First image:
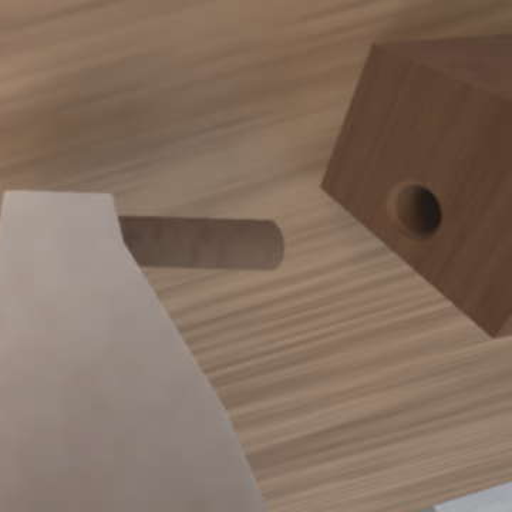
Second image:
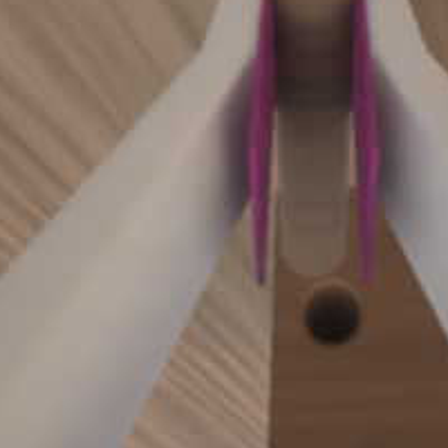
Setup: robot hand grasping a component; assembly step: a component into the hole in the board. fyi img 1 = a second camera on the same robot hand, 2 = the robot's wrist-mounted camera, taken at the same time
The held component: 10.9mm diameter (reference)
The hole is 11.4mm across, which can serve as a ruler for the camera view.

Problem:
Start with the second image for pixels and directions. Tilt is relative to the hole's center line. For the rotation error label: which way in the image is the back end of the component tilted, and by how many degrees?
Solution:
Right, 4°
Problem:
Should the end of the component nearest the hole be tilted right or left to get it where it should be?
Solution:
right
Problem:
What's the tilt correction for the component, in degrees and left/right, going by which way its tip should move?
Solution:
4° right
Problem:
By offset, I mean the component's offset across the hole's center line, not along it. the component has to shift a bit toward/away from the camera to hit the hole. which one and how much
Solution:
away, 2.7 mm
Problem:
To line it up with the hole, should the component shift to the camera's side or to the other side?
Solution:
the other side
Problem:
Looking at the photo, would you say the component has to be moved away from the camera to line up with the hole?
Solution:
Yes
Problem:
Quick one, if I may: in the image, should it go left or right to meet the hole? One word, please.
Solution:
right
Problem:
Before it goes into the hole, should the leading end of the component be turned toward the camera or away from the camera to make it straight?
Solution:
away
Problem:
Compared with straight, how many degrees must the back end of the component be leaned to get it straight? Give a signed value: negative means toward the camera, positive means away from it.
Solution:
-10°
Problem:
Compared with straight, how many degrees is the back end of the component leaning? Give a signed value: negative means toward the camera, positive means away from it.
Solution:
+10°
